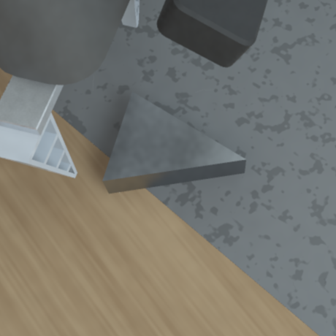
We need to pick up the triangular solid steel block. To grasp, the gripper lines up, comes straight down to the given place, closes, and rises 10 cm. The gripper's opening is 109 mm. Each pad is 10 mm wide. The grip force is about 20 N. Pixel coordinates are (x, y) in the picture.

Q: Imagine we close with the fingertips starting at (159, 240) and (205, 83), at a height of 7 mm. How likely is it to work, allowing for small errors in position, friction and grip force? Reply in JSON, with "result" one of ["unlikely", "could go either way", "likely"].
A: {"result": "could go either way"}
